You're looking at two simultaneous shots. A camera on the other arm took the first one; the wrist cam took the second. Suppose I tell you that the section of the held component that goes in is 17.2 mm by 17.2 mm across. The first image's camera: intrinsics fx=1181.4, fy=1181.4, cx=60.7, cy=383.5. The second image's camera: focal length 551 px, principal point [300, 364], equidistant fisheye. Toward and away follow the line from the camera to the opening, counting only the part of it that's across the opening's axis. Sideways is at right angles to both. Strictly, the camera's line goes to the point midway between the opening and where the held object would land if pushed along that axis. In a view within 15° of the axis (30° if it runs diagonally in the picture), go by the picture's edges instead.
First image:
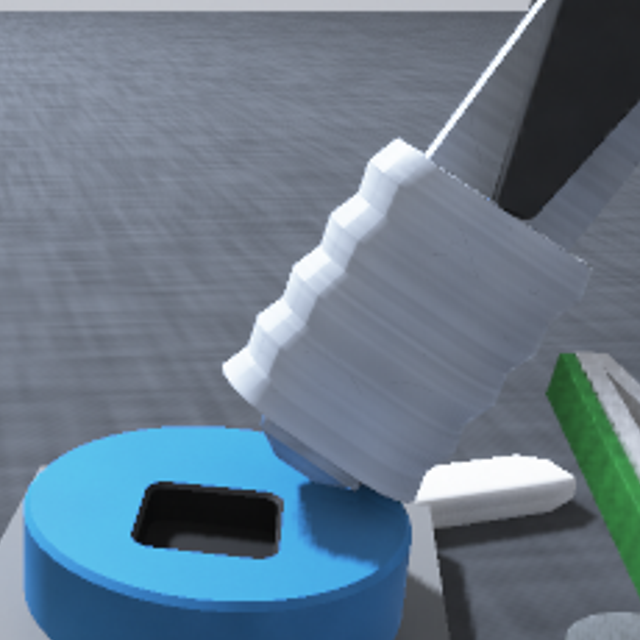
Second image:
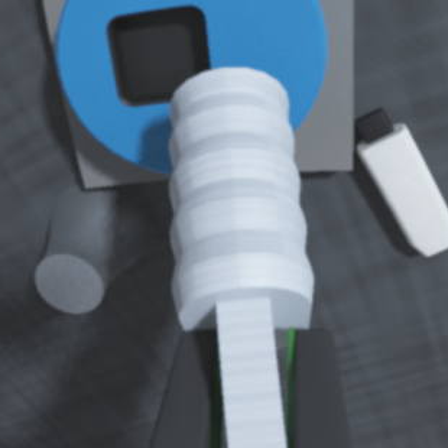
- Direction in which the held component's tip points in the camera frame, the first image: [-0.52, 0.79, 0.33]
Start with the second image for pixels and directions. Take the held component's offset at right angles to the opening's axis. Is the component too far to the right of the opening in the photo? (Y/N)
Y
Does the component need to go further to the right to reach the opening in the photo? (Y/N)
N
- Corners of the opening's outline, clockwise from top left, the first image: [153, 482], [279, 495], [273, 558], [133, 542]
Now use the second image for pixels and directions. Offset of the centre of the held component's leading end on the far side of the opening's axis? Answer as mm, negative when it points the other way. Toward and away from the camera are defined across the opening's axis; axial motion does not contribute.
0.5
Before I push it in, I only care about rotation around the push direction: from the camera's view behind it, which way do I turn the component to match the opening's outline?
Counterclockwise
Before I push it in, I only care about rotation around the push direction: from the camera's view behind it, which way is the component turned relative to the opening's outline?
Clockwise
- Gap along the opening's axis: 3.8 mm
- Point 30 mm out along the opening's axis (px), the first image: [220, 325]
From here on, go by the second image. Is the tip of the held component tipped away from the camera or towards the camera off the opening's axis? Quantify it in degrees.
22° towards
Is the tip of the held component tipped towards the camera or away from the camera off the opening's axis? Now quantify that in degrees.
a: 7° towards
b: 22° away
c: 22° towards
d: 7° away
c
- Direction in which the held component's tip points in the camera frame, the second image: [-0.12, -0.96, 0.26]
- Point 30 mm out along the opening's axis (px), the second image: [118, 99]
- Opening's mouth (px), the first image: [209, 517]
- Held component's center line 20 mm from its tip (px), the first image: [373, 359]
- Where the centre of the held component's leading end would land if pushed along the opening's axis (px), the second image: [231, 102]
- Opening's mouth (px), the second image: [159, 57]
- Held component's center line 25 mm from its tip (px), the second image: [237, 207]
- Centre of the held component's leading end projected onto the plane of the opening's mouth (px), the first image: [292, 483]
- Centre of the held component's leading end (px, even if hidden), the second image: [229, 107]
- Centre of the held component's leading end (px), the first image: [294, 461]
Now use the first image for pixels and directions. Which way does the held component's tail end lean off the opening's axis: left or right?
Right
